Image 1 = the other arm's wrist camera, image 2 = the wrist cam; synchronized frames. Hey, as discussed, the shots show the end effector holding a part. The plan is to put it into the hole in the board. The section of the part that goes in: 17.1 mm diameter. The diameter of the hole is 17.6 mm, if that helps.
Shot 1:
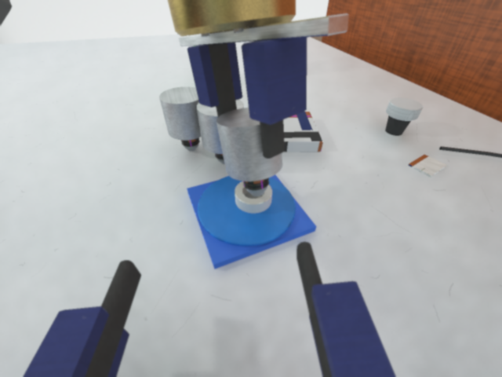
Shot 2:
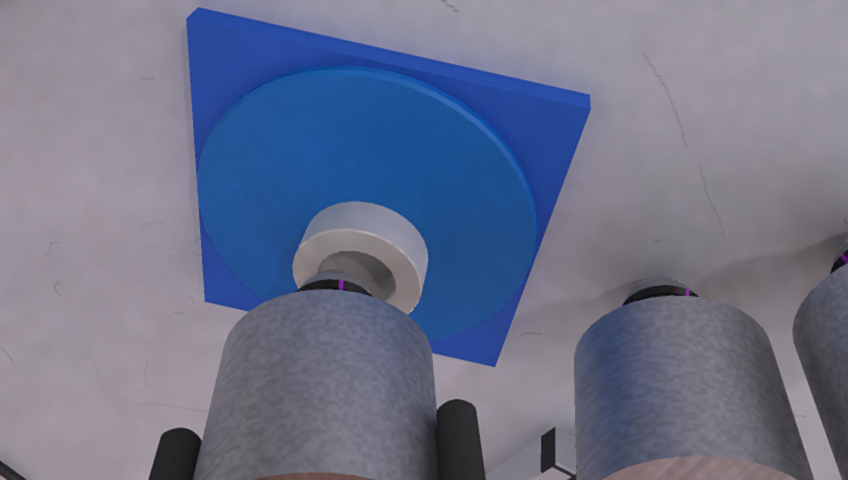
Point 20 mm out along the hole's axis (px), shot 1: (253, 171)
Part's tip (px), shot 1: (257, 192)
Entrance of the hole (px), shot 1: (253, 190)
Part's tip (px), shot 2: (334, 284)
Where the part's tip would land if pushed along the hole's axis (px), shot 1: (257, 193)
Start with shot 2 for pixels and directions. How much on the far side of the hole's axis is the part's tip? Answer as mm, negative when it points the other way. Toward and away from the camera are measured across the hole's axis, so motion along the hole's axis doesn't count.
+2.1
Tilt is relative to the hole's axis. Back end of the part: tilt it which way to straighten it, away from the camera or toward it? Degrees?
Away from the camera, 4°
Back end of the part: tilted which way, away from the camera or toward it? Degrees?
Toward the camera, 4°
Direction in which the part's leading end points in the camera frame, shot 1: [0.11, 0.83, 0.55]
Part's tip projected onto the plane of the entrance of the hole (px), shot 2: (336, 281)
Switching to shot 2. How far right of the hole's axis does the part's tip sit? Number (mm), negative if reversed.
-4.4
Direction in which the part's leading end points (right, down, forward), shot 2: [-0.05, -0.63, 0.78]
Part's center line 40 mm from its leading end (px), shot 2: (324, 430)
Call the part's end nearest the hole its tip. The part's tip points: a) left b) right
a
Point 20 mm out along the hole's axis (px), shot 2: (335, 346)
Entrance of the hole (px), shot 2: (356, 281)
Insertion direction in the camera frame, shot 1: [-0.01, 0.74, 0.68]
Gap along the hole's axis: 1.1 mm
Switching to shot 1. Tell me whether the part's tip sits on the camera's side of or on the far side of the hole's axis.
Camera's side
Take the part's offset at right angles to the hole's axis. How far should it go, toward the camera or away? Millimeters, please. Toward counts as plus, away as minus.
-3.6 mm
